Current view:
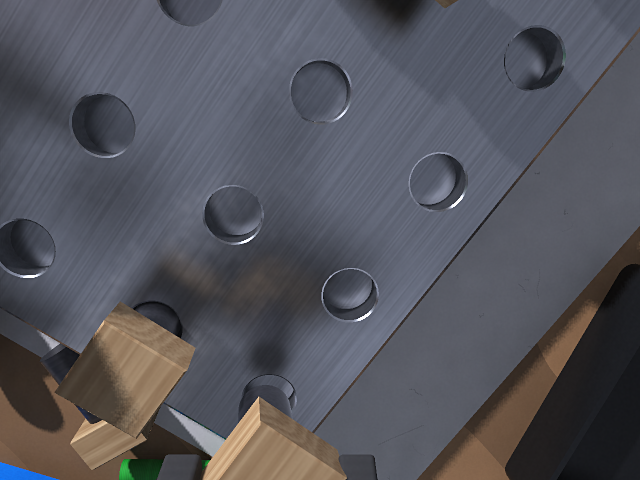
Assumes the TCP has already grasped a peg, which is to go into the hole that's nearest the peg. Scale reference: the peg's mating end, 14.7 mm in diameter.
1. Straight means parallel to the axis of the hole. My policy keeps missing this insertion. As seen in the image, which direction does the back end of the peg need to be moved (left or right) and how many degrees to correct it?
Left, 4 degrees

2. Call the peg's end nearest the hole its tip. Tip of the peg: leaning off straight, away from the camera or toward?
Away

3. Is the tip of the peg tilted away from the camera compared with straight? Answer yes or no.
yes

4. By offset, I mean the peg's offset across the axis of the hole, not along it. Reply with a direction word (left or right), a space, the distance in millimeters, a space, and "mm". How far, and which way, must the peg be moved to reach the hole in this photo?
right 1.2 mm

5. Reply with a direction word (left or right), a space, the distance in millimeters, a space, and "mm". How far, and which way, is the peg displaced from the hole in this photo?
left 1.2 mm

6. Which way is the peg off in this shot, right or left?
It's off to the left.

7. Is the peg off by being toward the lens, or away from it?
Toward the lens, 5.7 mm.
